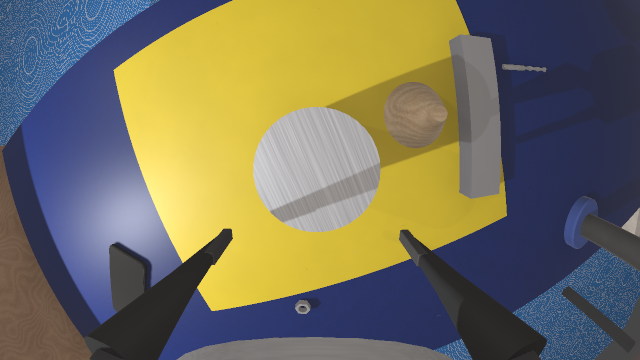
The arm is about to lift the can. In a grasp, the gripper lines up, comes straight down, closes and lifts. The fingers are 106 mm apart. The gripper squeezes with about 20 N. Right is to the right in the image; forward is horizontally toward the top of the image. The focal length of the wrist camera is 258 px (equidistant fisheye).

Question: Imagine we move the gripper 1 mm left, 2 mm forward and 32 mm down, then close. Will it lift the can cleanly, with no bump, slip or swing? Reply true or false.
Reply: false
